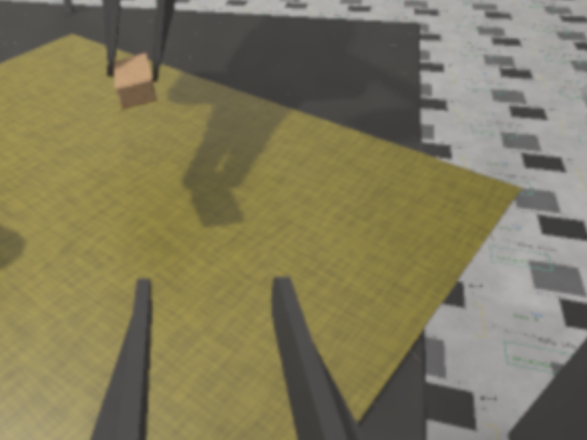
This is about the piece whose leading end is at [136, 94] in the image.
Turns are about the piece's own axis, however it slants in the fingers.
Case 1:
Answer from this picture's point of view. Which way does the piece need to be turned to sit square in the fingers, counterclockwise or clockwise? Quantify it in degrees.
clockwise, 19.6°
